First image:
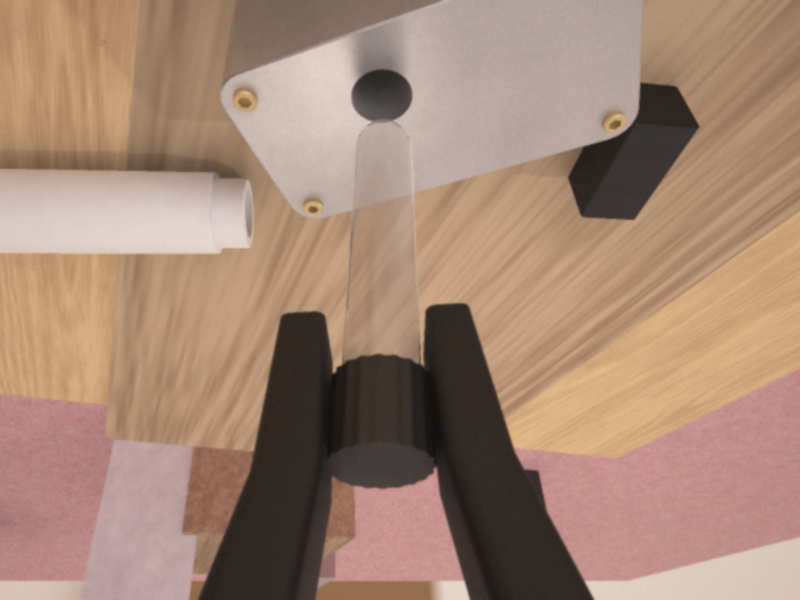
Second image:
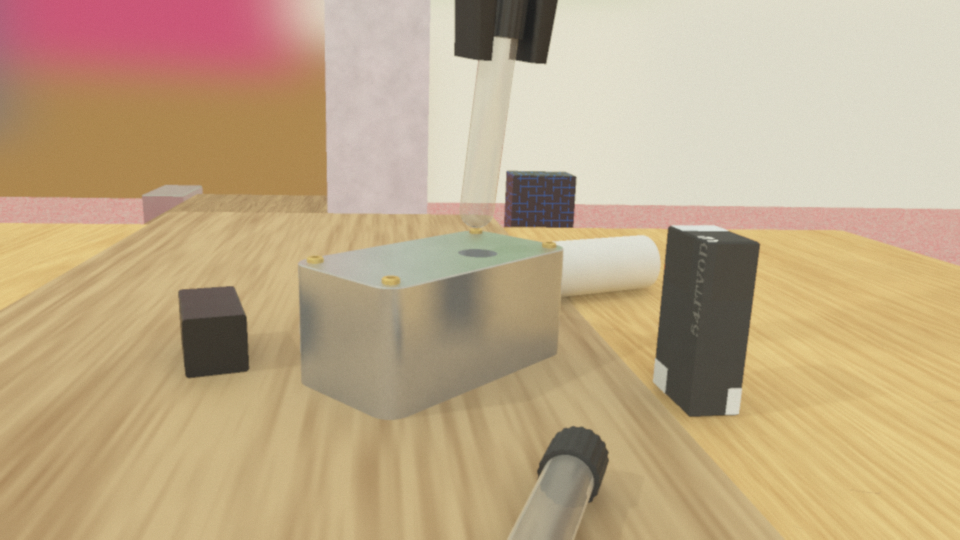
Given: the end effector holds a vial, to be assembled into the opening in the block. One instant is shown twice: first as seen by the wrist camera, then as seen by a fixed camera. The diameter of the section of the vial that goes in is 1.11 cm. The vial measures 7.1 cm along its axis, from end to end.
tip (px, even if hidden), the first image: (384, 132)
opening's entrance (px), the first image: (381, 97)
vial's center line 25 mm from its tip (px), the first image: (383, 216)
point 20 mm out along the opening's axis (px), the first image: (387, 163)
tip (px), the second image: (474, 226)
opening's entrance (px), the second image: (477, 253)
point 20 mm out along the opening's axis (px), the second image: (479, 191)
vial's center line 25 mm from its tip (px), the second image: (484, 149)
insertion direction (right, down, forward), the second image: [-0.03, 0.97, 0.24]
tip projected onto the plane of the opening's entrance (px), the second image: (473, 251)
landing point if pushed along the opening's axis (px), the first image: (381, 107)
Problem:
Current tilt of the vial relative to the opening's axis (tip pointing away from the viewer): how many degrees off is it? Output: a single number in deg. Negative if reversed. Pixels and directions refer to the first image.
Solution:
5
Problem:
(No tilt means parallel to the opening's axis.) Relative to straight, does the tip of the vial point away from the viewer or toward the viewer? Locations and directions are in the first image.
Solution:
away
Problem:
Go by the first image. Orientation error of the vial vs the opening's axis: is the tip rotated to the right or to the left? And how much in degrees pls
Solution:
3° right
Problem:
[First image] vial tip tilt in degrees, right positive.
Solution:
3
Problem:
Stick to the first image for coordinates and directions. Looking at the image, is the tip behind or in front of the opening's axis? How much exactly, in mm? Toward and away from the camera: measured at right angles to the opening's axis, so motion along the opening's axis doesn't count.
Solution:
2.5 mm behind
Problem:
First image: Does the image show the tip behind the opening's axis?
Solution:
yes
